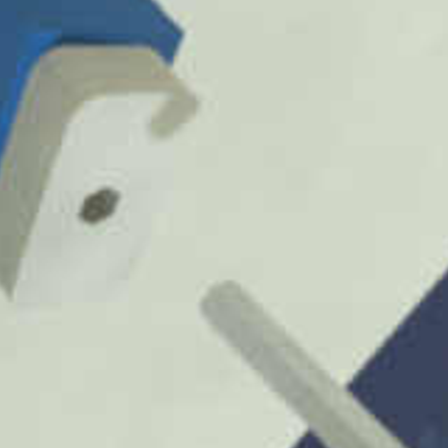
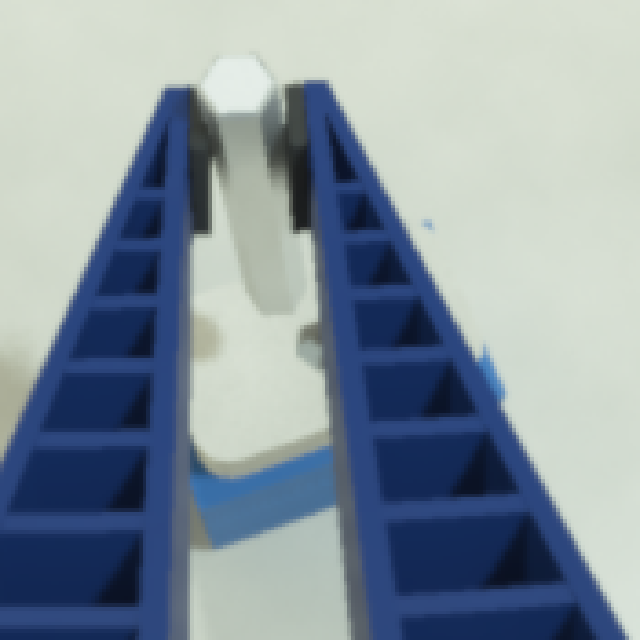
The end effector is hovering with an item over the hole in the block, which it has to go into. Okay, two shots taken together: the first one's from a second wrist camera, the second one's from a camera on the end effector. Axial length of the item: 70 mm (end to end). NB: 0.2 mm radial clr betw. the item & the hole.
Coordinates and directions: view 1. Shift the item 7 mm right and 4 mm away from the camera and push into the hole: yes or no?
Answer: No. That move goes the wrong way. Tilt the item's tail end 4° left, pivoting on its leading end. Roll it 18° counterclockwise, as seen from its tail end. Move the item 7 mm left and 4 mm away from the camera. Then push it straight in.
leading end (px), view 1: (217, 297)
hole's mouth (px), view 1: (99, 206)
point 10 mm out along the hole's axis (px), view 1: (124, 238)
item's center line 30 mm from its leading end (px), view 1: (327, 409)
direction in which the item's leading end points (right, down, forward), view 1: [-0.70, -0.61, 0.38]
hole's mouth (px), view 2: (321, 344)
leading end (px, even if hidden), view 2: (276, 291)
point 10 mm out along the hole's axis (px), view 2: (323, 329)
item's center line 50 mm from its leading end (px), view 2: (250, 155)
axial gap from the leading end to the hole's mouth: 35 mm
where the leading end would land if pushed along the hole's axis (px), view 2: (278, 349)
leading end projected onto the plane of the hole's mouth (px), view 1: (118, 175)
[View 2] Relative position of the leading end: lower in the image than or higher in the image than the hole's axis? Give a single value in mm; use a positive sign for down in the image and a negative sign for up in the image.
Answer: 1
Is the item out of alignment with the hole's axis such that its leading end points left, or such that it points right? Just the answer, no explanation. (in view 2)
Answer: right
